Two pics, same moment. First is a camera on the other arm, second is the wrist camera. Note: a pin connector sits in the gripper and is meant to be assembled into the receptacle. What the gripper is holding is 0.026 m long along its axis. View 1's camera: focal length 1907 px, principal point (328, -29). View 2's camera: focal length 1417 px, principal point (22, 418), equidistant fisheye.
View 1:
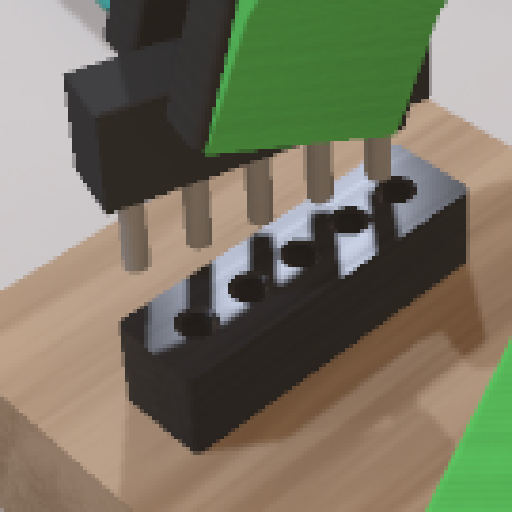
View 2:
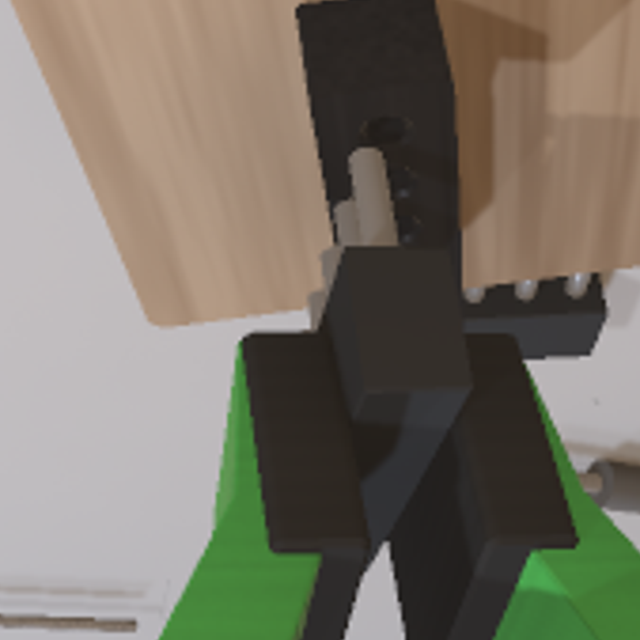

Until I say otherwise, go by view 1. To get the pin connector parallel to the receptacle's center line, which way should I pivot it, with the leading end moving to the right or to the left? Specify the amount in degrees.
0.5° right
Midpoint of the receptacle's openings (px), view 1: (300, 253)

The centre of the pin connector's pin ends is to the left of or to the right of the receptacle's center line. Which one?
Left

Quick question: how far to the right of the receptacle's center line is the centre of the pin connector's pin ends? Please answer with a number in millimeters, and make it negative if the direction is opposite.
-4
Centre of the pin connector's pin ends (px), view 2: (335, 255)

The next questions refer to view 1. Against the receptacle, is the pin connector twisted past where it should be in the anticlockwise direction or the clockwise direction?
clockwise
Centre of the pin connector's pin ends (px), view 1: (260, 217)
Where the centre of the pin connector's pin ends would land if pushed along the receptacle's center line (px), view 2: (333, 240)

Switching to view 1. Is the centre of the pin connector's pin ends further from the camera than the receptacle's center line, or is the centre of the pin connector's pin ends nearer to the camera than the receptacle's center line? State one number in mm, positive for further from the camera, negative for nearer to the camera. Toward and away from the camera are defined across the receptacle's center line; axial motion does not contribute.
5
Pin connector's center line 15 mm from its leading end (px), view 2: (353, 388)
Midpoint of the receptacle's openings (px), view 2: (397, 230)
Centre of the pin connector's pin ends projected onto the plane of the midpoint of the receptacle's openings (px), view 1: (261, 229)
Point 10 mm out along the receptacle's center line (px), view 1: (297, 186)
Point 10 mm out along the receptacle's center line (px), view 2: (410, 316)
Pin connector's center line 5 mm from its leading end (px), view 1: (258, 184)
